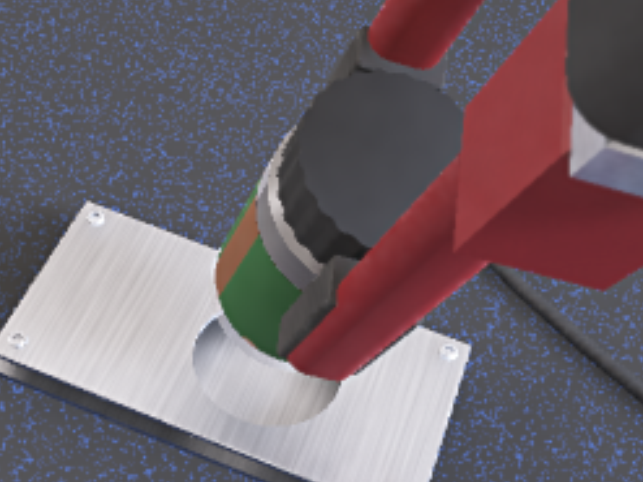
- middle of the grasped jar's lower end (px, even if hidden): x=286, y=296
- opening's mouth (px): x=268, y=361
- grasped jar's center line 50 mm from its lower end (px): x=372, y=191
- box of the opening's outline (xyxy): [192, 301, 342, 426]
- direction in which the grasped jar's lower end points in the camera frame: [-0.21, 0.26, 0.94]
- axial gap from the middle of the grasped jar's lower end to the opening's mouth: 29 mm
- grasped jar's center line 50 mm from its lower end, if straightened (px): x=335, y=129
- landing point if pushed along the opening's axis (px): x=266, y=366

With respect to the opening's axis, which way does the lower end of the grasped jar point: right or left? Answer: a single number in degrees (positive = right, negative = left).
-11

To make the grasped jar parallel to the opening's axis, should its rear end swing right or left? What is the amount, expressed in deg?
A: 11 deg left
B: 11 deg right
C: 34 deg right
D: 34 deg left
A

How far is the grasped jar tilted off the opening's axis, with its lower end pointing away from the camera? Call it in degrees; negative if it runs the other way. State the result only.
13

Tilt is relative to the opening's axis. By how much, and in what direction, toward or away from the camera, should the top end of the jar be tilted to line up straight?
13° away from the camera

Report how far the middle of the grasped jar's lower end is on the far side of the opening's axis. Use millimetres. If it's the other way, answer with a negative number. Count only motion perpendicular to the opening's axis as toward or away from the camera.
-2
